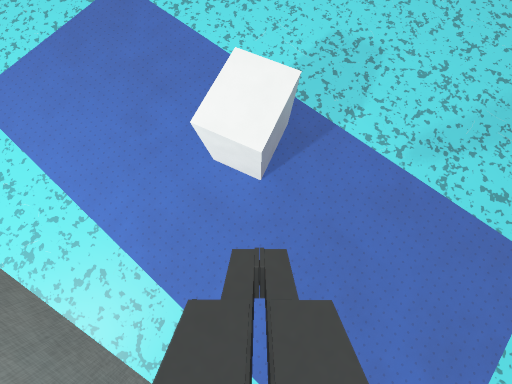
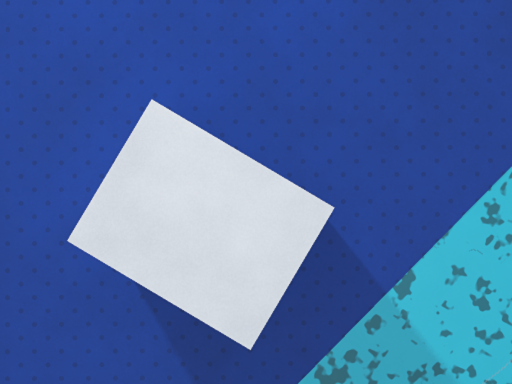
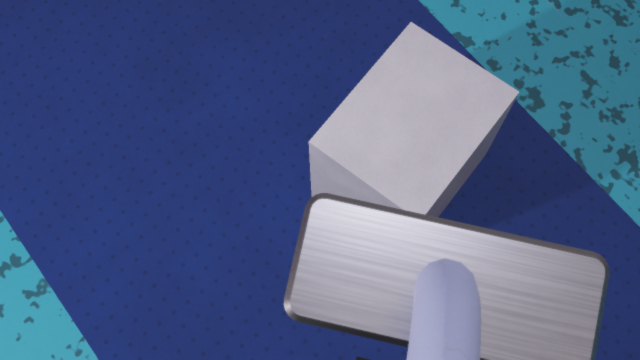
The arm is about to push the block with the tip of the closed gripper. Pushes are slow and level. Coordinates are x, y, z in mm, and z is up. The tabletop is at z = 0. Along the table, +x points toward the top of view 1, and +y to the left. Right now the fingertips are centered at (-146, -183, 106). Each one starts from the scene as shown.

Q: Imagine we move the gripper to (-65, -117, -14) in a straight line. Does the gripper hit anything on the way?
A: Yes.

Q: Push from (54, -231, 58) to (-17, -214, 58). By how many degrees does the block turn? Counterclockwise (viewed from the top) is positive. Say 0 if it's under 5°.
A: -40

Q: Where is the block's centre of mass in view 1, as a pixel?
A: (249, 123)

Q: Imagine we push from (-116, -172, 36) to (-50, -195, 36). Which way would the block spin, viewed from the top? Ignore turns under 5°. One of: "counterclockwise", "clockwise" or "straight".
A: counterclockwise

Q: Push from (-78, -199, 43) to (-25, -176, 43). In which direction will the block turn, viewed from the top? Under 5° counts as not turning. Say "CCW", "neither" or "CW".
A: CW

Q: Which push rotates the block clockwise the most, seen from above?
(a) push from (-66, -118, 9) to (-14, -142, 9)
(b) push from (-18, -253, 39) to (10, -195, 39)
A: (a)

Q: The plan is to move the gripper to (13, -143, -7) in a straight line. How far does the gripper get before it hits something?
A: About 91 mm
